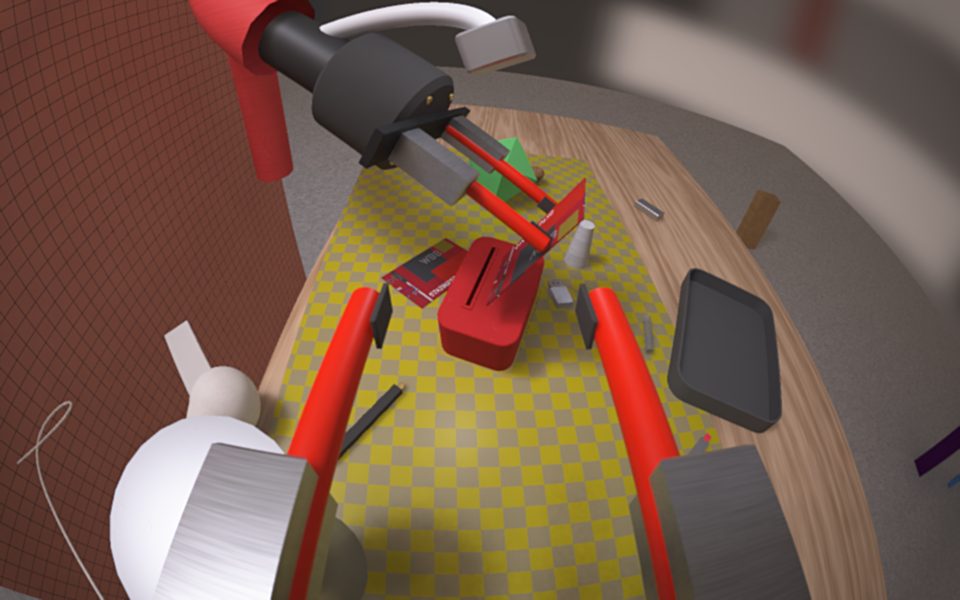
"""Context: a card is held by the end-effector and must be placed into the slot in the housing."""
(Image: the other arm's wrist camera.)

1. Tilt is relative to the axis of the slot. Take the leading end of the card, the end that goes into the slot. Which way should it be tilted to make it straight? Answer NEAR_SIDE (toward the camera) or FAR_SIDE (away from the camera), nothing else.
FAR_SIDE
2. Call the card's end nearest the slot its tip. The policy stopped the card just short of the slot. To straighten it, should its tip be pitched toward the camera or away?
Its tip should be pitched away from the camera.
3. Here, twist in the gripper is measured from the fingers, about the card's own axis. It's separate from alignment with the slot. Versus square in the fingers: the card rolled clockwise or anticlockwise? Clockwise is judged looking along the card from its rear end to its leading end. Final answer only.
Anticlockwise
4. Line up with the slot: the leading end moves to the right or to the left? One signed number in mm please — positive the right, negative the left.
-10.1
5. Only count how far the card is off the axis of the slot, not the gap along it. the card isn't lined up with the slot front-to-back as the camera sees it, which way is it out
forward, toward the camera
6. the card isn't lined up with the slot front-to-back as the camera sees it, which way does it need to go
back, away from the camera
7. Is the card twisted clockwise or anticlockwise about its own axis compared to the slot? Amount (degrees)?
Anticlockwise, 1°
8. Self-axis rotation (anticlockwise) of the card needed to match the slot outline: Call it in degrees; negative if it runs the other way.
-1
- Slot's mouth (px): (481, 274)
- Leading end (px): (495, 279)
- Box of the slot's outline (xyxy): [465, 246, 496, 306]
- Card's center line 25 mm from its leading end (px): (518, 258)
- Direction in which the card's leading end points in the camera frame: [-0.55, 0.51, 0.65]
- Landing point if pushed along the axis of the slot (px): (495, 288)
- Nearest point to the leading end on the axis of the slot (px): (481, 265)
